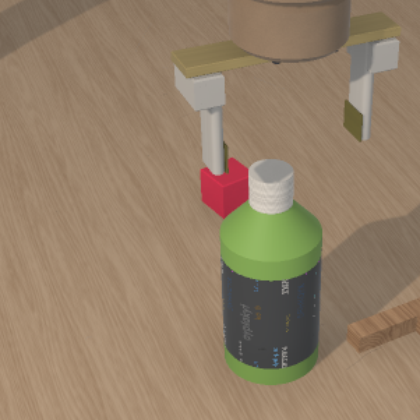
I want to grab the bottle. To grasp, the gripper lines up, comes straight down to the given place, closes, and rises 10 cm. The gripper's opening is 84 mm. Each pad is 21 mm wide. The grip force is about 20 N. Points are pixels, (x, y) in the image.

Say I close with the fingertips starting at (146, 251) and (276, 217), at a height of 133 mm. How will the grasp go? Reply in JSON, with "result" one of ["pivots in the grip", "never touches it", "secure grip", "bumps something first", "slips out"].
{"result": "bumps something first"}
